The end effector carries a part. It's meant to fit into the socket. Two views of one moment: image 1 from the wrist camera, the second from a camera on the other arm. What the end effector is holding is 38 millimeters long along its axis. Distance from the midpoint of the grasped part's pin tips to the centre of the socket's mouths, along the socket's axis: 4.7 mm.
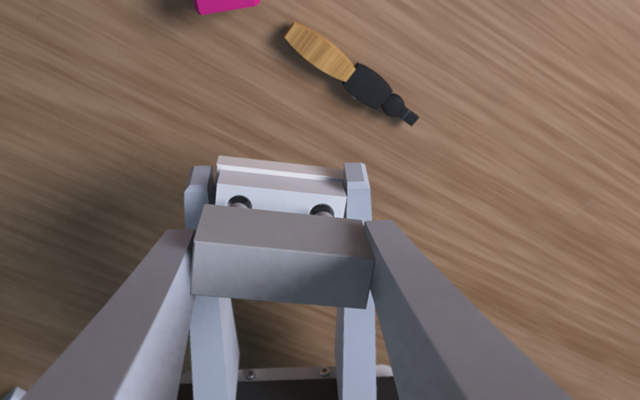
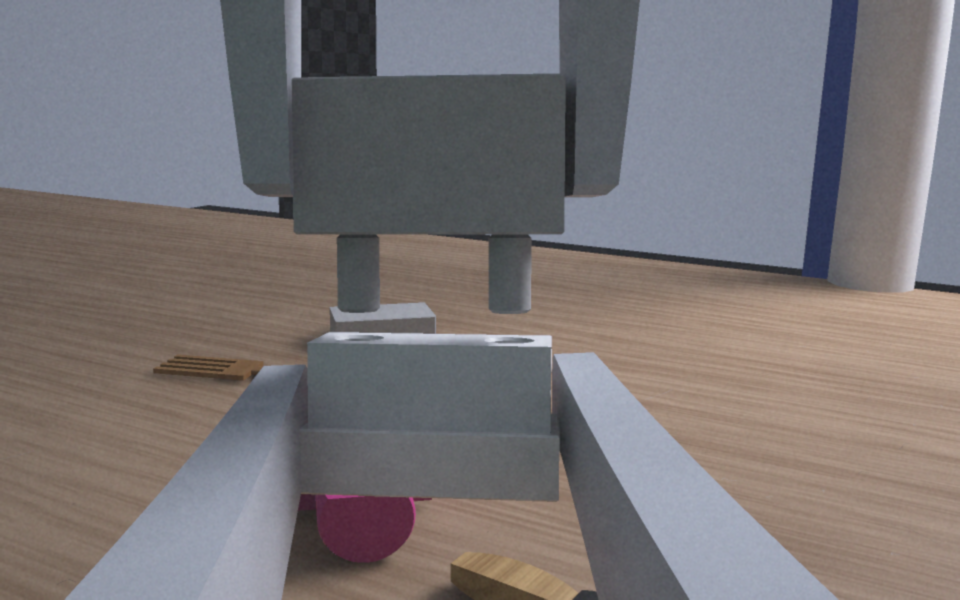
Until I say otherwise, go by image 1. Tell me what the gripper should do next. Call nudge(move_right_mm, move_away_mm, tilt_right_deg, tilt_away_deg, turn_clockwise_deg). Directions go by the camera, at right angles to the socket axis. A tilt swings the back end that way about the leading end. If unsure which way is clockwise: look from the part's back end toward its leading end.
nudge(0.0, -0.1, 0, 0, 0)
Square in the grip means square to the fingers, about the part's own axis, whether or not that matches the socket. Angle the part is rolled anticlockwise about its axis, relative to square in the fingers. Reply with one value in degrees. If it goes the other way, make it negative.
-9
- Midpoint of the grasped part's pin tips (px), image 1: [280, 217]
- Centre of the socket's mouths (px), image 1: [280, 211]
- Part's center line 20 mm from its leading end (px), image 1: [281, 245]
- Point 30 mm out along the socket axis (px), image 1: [282, 253]
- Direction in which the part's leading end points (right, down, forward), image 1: [-0.08, -0.35, 0.93]
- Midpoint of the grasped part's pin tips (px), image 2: [433, 311]
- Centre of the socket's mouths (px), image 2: [433, 339]
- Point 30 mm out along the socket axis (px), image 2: [433, 161]
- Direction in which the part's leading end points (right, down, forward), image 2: [0.00, 1.00, 0.09]
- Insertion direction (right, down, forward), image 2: [0.00, 1.00, 0.09]
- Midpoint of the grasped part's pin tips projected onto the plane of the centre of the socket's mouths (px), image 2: [433, 339]
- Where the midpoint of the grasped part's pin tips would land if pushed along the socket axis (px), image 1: [280, 211]
